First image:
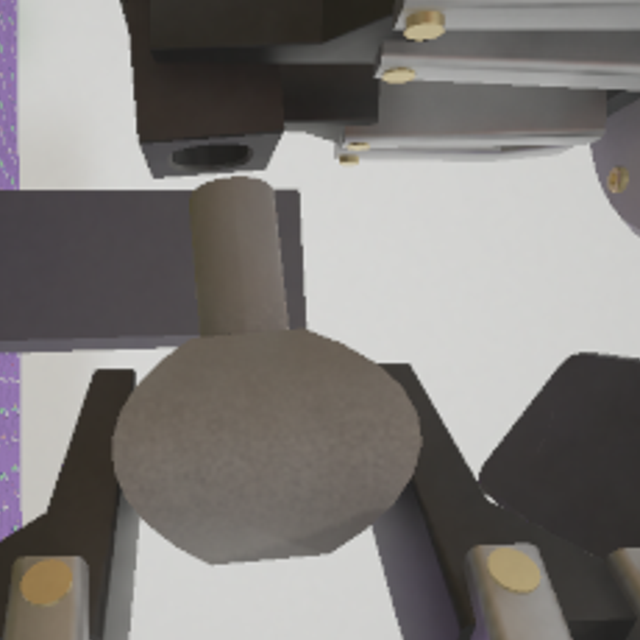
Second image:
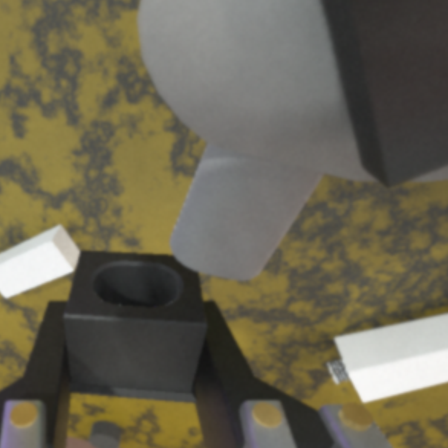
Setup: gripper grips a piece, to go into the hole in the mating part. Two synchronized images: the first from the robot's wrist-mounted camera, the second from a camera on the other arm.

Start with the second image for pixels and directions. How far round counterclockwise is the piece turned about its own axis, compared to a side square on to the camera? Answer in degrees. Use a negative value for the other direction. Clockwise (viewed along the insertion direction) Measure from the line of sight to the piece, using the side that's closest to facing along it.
22.3
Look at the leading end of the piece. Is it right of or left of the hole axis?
right
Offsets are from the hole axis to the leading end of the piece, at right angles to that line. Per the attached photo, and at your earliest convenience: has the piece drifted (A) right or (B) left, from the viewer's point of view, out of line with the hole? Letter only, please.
A
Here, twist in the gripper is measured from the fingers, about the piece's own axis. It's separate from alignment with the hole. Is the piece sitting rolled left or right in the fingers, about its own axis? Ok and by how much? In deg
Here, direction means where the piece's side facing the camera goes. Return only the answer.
0.7° right
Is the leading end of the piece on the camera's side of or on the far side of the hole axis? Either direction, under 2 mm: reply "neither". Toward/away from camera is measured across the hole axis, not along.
neither
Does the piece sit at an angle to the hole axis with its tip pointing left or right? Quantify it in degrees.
12.1° left
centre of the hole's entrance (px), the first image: [210, 158]
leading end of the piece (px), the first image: [230, 199]
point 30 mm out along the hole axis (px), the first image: [224, 332]
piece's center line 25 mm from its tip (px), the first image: [246, 364]
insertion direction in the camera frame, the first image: [-0.08, -1.00, -0.01]
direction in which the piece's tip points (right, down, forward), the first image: [-0.09, -0.98, 0.20]
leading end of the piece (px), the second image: [213, 256]
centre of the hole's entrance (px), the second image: [136, 282]
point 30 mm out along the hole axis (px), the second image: [144, 144]
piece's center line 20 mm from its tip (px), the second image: [264, 158]
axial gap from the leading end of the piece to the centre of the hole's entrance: 9.6 mm
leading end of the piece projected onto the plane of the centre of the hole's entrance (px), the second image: [205, 292]
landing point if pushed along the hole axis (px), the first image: [225, 136]
